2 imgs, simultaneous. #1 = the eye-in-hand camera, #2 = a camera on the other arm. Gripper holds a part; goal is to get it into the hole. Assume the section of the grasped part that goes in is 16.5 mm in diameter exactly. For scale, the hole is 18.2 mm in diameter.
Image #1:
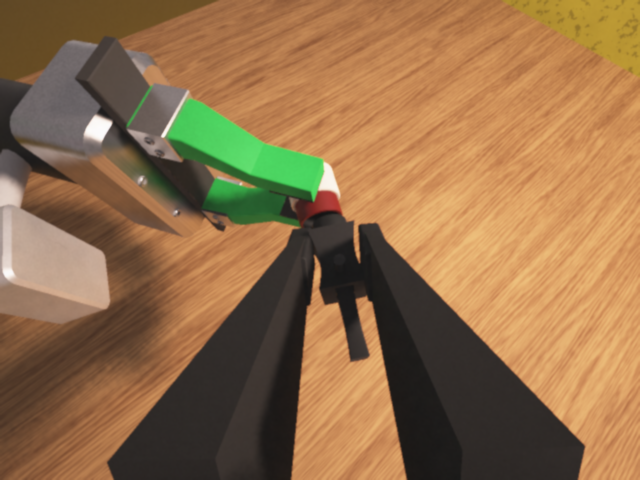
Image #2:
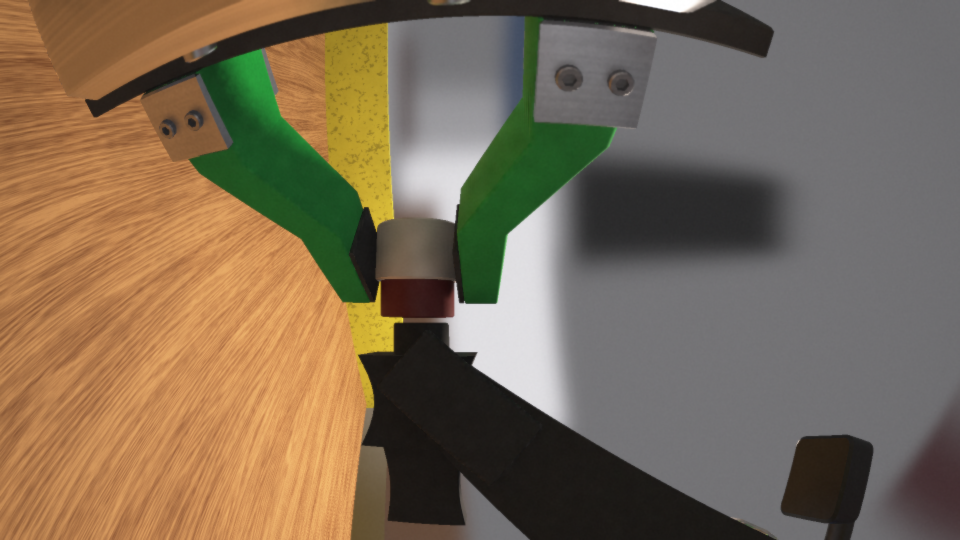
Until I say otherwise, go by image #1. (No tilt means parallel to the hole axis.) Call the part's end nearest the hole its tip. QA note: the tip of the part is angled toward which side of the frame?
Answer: Right

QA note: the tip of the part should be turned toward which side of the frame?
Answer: Left

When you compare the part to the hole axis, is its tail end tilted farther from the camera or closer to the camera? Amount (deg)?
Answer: closer, 1.3°

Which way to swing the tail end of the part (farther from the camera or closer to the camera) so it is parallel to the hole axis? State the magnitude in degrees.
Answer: farther, 1.3°

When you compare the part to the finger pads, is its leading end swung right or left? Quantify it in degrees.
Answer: left, 8.3°

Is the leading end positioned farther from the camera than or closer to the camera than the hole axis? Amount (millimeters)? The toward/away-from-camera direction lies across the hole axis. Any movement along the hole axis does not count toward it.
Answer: closer, 0.3 mm

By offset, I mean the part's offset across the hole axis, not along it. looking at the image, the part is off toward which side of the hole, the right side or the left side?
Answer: the right side
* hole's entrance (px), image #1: [321, 220]
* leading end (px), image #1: [328, 222]
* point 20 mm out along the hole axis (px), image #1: [332, 259]
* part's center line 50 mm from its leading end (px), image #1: [352, 327]
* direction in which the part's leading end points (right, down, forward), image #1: [-0.19, -0.90, 0.38]
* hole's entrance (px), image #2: [417, 316]
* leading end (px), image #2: [421, 323]
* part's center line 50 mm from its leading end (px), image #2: [425, 483]
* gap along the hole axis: 1.9 mm
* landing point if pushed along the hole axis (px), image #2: [421, 316]
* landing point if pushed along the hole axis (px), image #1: [327, 218]

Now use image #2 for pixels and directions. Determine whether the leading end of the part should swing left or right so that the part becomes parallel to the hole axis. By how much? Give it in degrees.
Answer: right, 0.3°
